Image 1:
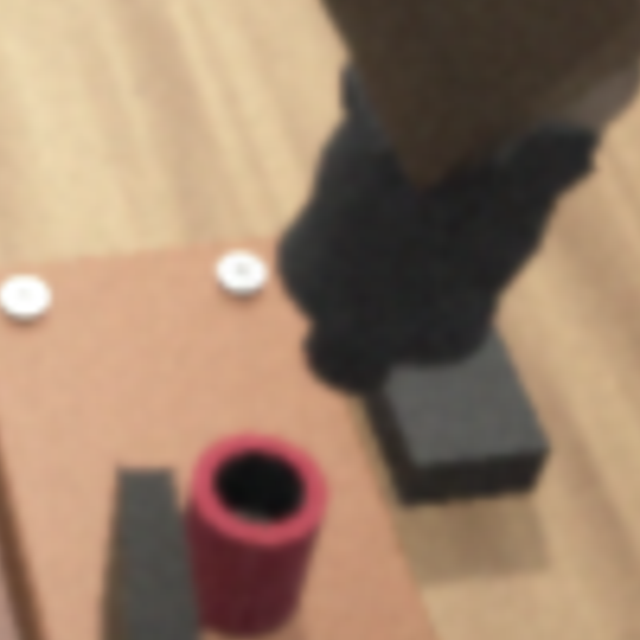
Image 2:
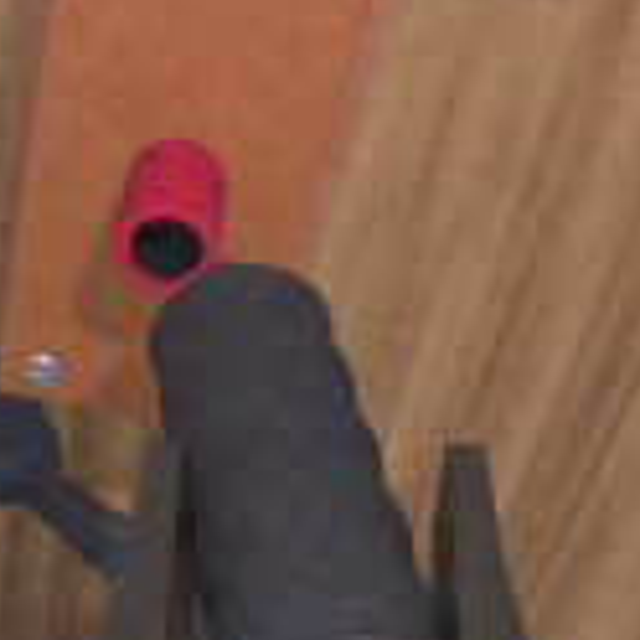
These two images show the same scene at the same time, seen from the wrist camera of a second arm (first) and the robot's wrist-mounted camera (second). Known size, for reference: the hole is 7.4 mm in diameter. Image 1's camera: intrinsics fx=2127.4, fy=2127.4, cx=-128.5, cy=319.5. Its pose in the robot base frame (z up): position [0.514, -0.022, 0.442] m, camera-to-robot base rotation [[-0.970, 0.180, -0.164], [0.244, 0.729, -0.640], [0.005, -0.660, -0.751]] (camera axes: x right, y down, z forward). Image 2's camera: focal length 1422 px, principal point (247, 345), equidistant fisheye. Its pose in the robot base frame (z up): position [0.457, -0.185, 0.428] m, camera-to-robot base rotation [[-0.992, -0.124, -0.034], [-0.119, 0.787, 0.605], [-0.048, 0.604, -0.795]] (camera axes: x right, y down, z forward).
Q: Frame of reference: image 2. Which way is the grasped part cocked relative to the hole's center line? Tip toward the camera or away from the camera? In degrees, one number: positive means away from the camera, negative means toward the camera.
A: 2

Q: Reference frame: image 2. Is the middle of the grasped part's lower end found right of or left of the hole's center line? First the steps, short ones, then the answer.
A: Tip at (224, 287), hole at (165, 249)
Gap along the axis ≈ 9.1 mm
Pushed straight in, it lands at (230, 233)
Its miss has a component of 62.1 px right
Scale that way ≈ 10.38 px/mm
Offset = 62.1 / 10.38 = 6.0 mm
Final answer: right

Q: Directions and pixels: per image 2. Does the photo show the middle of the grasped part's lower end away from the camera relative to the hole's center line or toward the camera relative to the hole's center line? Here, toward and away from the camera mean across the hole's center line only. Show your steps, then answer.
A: Image 2: tip at (224, 287), hole at (165, 249)
Image 1: tip at (340, 367), hole at (259, 486)
Let g be the gap along the axis, d the offset away from image 2's camera, and s the offset to the right in image 2
s ≈ 6.0 mm
In image 2 it looks 2.5 mm out along the axis: 0.56 g + 0.83 d - 0.03 s = 2.5
In image 1 it looks 9.9 mm out along the axis: 0.62 g - 0.68 d + 0.4 s = 9.9
Solving: g = 9.0 mm, d = -2.8 mm
Final answer: toward

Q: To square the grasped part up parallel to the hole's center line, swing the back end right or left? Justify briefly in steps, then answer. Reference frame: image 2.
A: Tip at (224, 287)
30 mm back along its center line: (290, 515)
If it were straight, that would be at (200, 519)
The difference has a component of 88.6 px right
At about 13.45 px/mm, that's 88.6 / 13.45 = 6.6 mm
Its back end leans asin(6.6 / 30) = 13° that way, so its tip points left
Final answer: left
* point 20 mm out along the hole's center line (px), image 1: (301, 311)
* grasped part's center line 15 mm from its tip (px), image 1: (419, 217)
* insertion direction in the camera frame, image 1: [0.00, 0.66, 0.75]
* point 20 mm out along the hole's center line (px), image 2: (143, 377)
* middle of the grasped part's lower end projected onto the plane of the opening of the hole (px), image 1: (320, 443)
